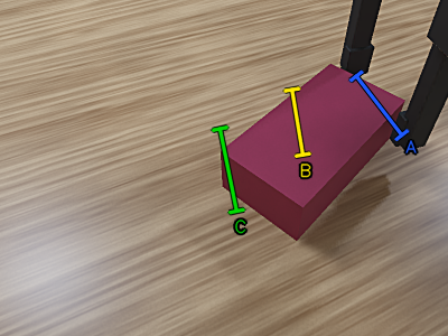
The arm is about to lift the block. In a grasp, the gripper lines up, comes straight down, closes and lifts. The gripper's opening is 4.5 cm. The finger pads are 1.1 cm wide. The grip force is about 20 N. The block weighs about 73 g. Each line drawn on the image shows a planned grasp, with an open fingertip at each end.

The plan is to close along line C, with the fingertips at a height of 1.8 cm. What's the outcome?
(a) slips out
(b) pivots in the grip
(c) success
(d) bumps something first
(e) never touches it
a
